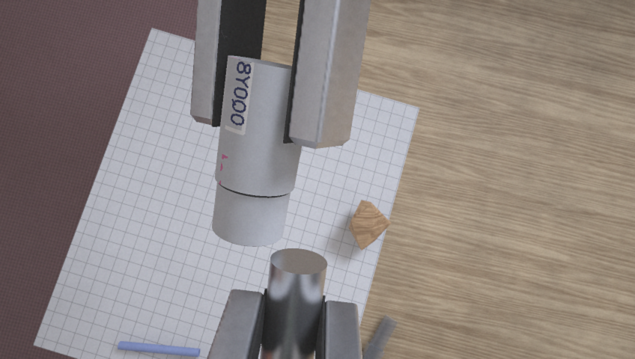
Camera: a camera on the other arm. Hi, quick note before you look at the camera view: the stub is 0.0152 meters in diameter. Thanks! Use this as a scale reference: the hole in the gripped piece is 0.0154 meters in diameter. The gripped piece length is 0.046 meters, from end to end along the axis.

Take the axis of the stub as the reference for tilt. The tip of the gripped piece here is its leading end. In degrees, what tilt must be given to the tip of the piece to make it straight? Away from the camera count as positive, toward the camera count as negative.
-3°
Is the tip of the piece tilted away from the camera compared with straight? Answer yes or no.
yes
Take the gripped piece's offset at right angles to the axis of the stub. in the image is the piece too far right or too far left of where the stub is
too far left
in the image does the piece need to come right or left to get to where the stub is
right
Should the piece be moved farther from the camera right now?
No
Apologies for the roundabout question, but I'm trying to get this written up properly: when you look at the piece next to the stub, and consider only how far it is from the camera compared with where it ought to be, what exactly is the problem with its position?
It's too far from the camera
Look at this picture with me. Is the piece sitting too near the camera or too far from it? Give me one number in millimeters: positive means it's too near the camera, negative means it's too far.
-10.3 mm
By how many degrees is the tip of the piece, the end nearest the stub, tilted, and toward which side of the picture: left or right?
3° to the left
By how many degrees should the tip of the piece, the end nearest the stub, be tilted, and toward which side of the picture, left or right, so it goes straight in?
3° to the right
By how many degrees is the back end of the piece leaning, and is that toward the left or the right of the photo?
3°, toward the right.
